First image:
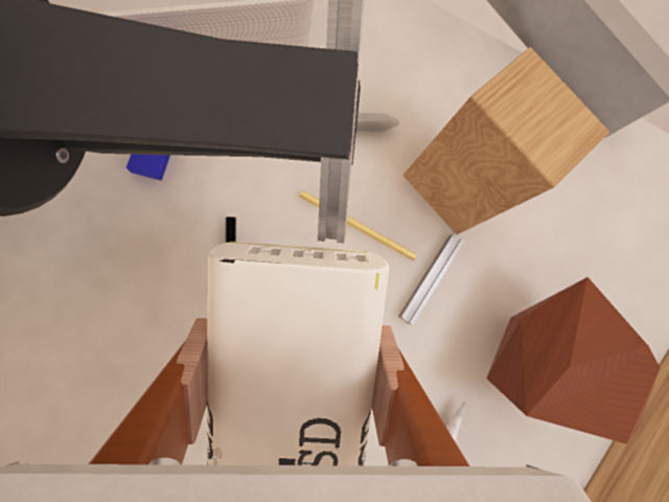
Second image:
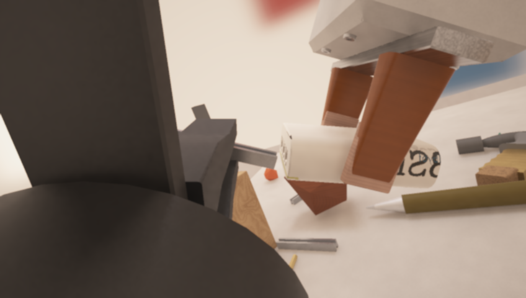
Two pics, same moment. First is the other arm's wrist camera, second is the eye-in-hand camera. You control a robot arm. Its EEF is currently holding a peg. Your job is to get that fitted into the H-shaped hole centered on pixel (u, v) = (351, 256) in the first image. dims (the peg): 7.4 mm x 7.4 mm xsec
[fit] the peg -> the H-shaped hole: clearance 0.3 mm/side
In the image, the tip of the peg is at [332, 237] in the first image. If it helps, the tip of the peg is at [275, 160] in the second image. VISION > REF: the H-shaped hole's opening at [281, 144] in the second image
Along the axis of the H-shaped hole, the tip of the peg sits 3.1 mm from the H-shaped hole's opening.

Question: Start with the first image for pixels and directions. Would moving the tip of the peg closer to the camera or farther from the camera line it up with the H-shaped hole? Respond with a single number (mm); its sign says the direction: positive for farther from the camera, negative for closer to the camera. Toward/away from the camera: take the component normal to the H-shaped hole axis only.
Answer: -7.8
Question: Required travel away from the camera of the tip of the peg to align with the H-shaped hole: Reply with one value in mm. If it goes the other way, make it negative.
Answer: -7.8
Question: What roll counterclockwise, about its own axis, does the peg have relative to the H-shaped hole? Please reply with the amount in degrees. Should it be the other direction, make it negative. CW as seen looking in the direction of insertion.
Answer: -7.4
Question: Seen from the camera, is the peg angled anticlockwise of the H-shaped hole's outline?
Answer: No
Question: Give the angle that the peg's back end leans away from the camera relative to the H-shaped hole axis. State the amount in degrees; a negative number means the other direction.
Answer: -10.0
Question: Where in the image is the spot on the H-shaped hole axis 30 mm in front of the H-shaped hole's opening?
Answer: [363, 139]
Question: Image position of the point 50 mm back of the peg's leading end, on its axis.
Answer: [344, 35]
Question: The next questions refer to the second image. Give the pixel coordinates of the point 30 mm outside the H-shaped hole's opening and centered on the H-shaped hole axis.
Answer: [227, 140]
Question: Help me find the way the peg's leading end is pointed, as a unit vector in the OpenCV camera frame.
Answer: [0.97, 0.22, 0.11]
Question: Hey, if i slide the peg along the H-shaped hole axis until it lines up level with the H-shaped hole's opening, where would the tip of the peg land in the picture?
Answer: [281, 161]
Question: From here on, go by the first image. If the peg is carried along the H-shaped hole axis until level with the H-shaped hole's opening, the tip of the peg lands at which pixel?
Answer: [331, 248]
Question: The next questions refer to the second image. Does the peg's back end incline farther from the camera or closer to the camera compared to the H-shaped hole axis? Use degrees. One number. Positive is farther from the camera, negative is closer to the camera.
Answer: -4.4
